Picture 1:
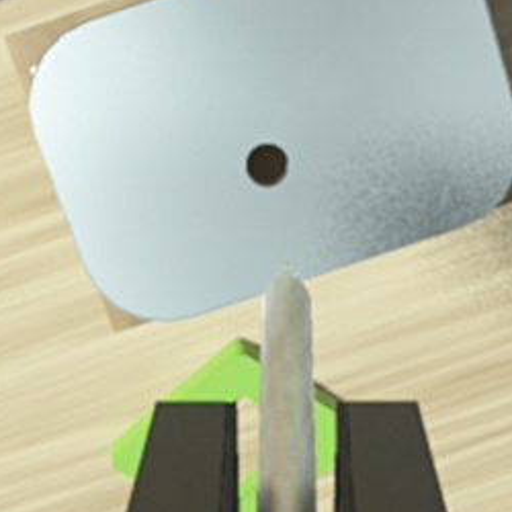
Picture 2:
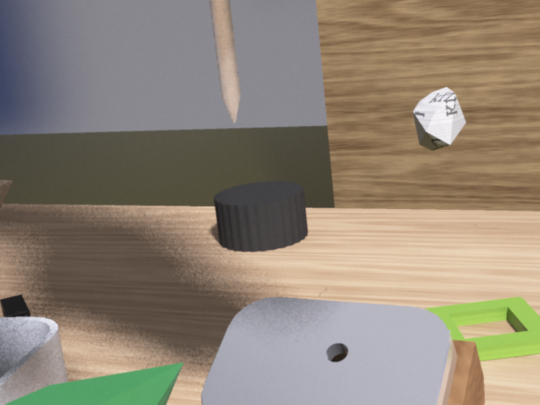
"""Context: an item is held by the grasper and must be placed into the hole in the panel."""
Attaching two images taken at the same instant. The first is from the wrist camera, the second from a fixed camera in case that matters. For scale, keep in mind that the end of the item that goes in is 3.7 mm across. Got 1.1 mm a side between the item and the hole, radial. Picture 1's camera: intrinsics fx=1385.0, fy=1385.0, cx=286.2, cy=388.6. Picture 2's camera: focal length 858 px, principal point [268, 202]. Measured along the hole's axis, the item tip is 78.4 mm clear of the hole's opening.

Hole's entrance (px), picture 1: [267, 165]
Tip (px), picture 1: [286, 266]
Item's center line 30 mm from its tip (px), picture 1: [286, 502]
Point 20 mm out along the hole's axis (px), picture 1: [270, 184]
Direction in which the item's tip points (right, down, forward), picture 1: [0.00, -0.55, 0.84]
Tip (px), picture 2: [234, 122]
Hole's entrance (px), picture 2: [336, 352]
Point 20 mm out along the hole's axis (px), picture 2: [316, 304]
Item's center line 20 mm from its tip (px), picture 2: [222, 23]
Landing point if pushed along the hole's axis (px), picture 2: [334, 355]
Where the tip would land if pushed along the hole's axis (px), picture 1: [267, 158]
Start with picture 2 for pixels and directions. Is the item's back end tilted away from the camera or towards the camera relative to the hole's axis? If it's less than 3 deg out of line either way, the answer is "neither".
Away
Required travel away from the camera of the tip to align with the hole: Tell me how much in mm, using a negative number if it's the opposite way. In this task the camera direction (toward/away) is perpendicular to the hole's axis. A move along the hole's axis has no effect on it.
1
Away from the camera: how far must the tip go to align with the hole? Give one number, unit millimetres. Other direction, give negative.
1
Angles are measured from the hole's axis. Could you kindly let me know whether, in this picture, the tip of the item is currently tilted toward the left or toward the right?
The tip is tilted toward the left.
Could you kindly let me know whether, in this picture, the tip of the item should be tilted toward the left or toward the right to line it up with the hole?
The tip should be tilted toward the right.
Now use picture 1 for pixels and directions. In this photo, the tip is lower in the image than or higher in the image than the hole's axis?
Higher
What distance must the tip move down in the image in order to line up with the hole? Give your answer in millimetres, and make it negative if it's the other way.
1
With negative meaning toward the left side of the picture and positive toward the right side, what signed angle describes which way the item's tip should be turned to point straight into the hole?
-2°
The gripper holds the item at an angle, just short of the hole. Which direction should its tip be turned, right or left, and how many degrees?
Left, 2 degrees
